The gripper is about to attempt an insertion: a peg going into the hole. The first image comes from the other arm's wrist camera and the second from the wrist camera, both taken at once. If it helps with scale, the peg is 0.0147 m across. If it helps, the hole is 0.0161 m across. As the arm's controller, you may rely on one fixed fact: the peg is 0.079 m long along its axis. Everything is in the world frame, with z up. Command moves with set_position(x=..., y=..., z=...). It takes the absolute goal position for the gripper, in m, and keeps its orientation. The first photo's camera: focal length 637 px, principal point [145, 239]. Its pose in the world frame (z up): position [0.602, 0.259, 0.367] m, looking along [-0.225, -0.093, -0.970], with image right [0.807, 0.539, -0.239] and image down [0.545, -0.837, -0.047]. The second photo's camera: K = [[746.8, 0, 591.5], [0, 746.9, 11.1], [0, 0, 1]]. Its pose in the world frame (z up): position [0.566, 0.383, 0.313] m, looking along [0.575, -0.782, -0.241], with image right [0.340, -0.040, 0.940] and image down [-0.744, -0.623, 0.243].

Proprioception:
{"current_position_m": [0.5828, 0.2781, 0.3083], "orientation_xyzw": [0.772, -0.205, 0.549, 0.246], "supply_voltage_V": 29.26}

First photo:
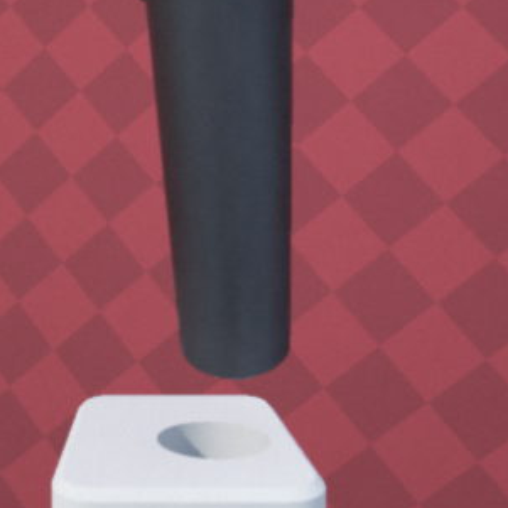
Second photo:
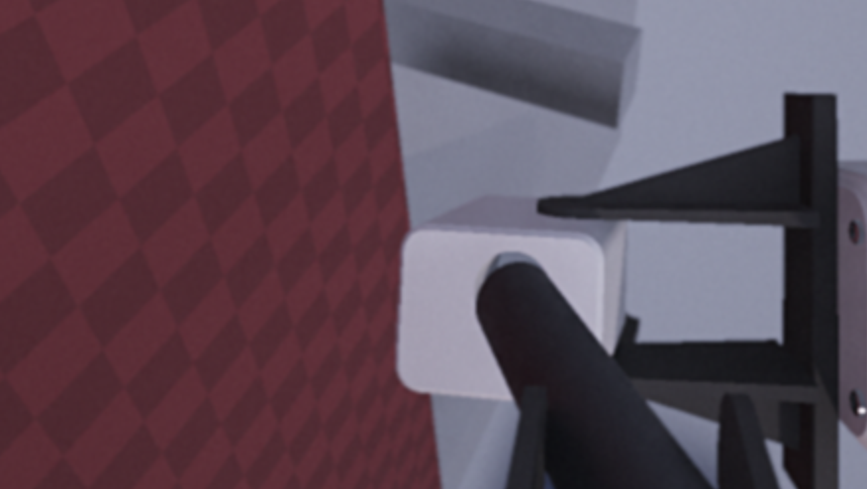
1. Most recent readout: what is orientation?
[0.772, -0.205, 0.549, 0.246]
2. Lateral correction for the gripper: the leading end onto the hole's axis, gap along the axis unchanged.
set_position(x=0.5799, y=0.2765, z=0.3053)
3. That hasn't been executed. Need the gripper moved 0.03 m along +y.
set_position(x=0.5828, y=0.3081, z=0.3083)
